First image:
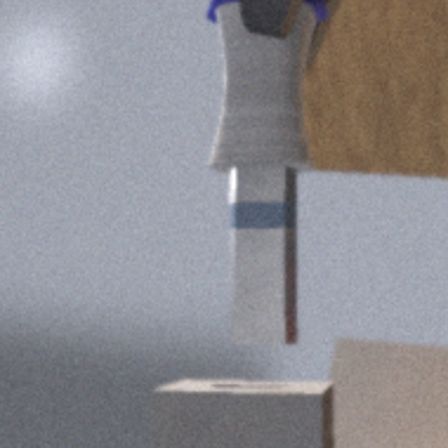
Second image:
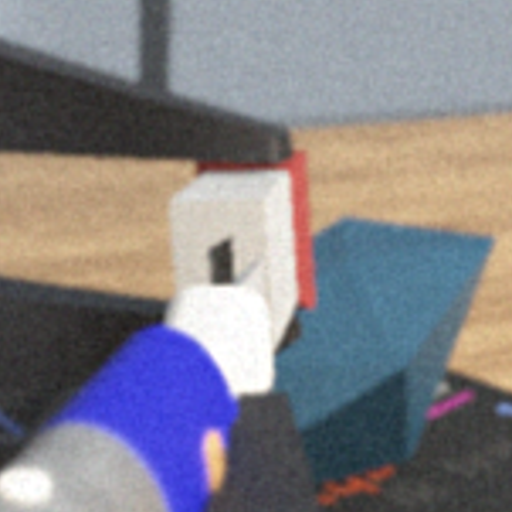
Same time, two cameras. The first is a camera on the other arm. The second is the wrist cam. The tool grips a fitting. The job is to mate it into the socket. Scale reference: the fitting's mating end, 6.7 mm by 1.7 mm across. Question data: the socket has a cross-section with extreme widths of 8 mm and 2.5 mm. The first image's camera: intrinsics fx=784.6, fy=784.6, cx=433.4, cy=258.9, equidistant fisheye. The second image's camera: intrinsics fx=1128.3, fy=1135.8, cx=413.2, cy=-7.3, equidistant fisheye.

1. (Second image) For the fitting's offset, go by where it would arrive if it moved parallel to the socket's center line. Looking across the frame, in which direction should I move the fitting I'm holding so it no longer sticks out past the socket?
To the left.
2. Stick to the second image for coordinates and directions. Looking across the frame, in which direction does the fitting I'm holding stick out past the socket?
To the right.
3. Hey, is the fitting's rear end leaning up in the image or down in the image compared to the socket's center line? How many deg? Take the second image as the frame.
0°
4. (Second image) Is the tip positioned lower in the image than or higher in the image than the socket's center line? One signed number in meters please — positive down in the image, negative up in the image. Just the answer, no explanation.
0.000
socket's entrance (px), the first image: (247, 386)
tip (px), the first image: (261, 344)
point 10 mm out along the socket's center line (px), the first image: (246, 276)
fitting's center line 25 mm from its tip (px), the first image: (264, 85)
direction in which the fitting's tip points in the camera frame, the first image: [0.01, 1.00, -0.04]
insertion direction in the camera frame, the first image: [0.01, 1.00, -0.06]
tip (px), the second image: (256, 292)
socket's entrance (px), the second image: (221, 276)
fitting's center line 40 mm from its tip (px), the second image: (139, 461)
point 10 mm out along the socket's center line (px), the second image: (201, 304)
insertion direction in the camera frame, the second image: [0.02, 0.00, 1.00]
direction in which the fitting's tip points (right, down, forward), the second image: [0.04, 0.00, 1.00]
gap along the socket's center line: 0.004 m
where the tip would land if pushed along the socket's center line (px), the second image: (262, 282)
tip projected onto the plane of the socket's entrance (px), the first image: (262, 382)
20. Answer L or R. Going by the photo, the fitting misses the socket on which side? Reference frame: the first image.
R
